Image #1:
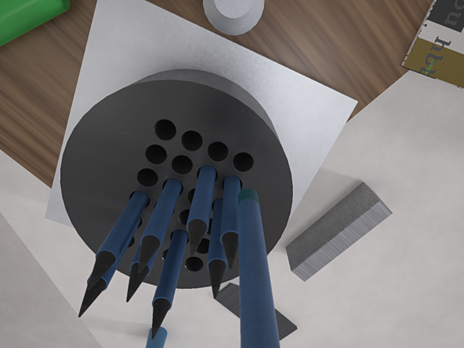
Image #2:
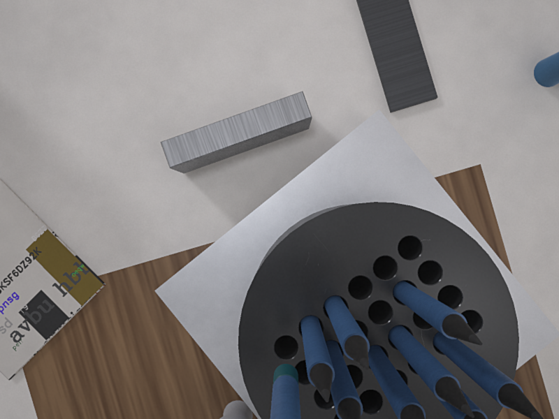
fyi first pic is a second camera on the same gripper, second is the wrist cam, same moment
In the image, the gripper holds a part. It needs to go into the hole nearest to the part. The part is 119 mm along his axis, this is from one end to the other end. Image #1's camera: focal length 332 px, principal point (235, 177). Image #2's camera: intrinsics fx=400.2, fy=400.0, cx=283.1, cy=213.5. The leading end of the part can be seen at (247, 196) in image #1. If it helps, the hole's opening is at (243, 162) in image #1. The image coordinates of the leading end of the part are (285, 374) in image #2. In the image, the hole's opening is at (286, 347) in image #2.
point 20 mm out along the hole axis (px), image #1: (243, 176)
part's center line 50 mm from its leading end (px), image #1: (253, 264)
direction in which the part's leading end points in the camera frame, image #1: [0.00, -0.39, 0.92]
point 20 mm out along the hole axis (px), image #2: (286, 363)
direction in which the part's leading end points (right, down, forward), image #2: [0.01, -0.01, 1.00]
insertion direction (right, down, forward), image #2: [0.00, -0.01, 1.00]
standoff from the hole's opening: 38.8 mm
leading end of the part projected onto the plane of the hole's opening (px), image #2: (285, 342)
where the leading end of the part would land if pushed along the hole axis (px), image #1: (245, 166)

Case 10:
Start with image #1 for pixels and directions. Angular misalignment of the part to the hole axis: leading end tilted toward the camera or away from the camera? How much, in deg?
away, 1 degree

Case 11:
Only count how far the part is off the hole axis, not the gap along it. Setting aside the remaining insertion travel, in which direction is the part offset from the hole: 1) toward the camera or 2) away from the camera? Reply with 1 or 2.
2

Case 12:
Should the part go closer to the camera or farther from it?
Closer

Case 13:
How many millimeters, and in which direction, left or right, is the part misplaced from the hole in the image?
1.2 mm, right

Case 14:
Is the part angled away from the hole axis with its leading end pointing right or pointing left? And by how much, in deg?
0 degrees
